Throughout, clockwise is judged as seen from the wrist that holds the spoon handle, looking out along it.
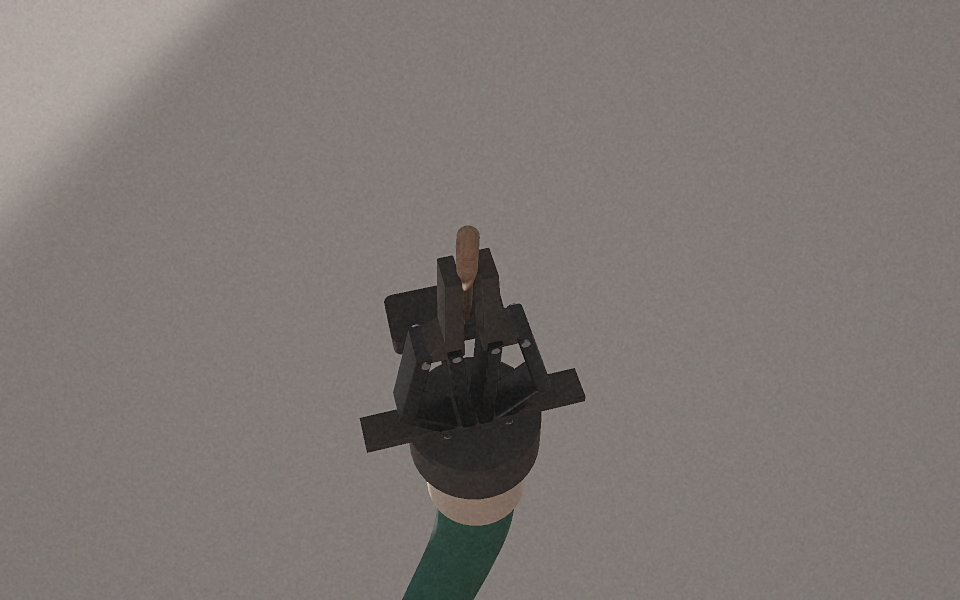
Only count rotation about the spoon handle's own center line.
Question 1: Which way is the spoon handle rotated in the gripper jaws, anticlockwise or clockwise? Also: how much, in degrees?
Anticlockwise, 17.5°
